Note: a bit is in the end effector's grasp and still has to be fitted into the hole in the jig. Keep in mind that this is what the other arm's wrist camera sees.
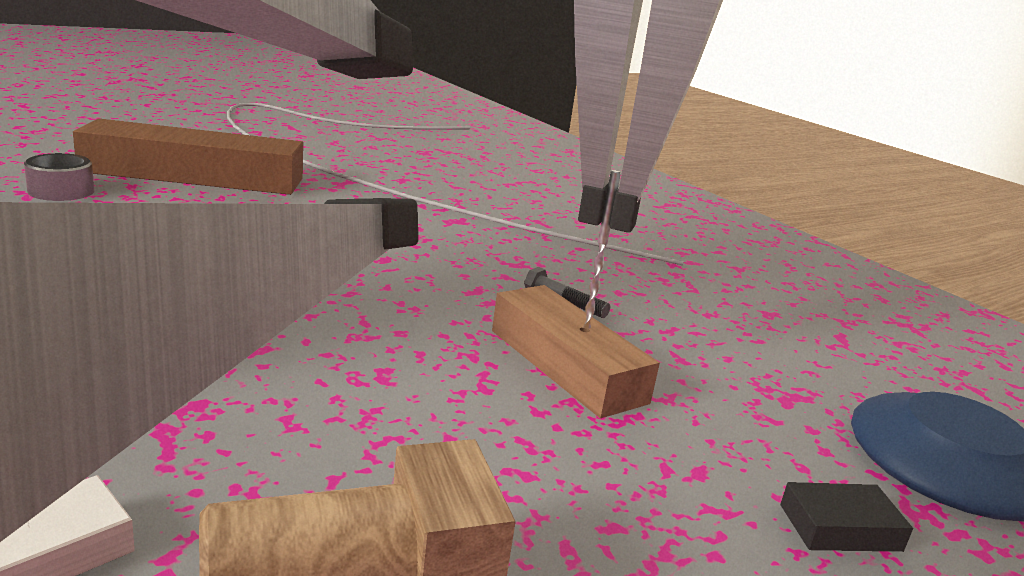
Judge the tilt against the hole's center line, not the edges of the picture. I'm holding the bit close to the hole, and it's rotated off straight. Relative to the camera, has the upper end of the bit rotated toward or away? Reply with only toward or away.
away
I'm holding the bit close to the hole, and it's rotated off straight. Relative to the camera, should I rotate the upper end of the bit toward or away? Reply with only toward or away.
toward
